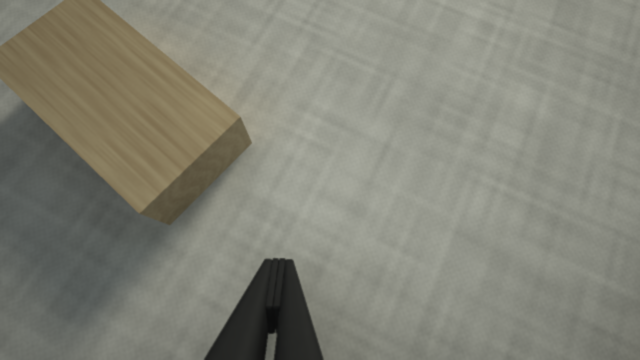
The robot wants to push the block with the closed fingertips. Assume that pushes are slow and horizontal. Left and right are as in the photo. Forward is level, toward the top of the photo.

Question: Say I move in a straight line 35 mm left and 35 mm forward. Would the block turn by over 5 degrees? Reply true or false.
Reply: false

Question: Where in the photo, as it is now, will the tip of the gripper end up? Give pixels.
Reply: [178, 162]
